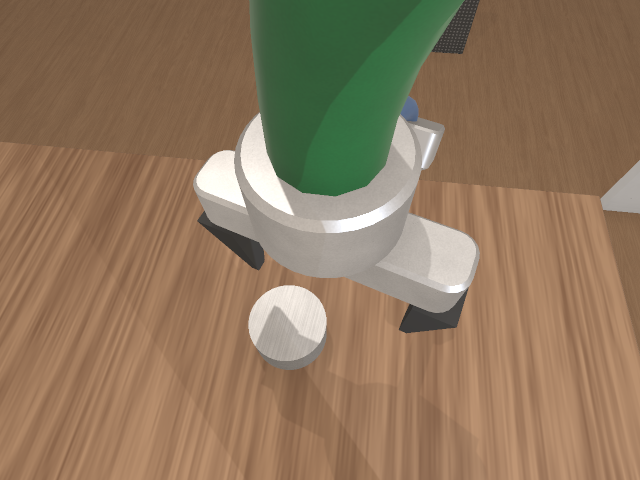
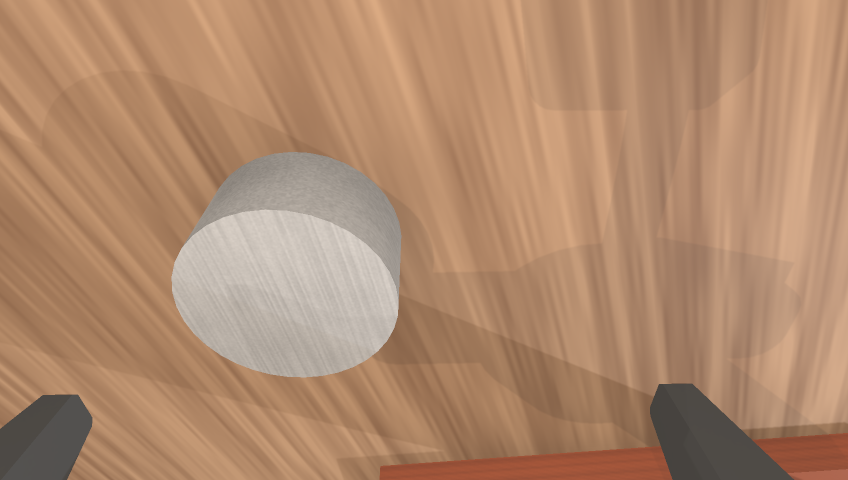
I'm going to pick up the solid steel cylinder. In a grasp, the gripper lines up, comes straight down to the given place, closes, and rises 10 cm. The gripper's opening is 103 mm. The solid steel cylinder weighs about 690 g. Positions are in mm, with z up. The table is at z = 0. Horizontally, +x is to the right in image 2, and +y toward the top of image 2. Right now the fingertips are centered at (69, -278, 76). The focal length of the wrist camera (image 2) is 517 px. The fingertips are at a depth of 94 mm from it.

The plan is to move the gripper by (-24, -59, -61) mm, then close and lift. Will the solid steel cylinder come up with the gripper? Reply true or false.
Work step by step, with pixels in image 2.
Open fingertips: (173, 366) and (474, 361)
Their height above the table: 16 mm
Way in: clear.
Between the pads: nothing. They close 7 mm to the side of it.
Answer: false
